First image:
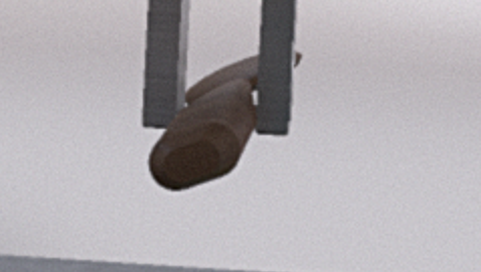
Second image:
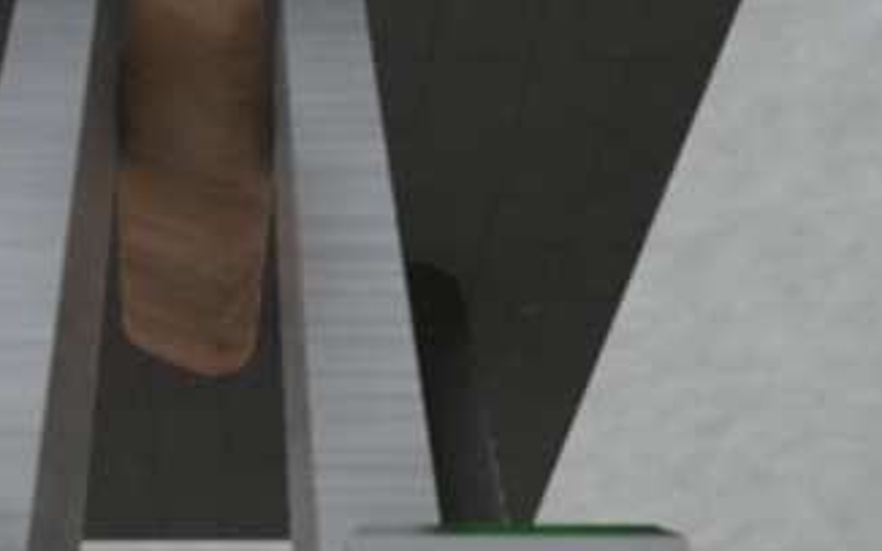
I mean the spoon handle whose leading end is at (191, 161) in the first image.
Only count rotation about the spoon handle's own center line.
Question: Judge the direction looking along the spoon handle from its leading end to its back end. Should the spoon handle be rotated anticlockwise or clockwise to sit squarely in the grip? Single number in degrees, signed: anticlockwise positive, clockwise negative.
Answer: -23

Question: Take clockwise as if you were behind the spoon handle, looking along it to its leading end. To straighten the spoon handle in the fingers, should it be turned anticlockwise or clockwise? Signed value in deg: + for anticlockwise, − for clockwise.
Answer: 23
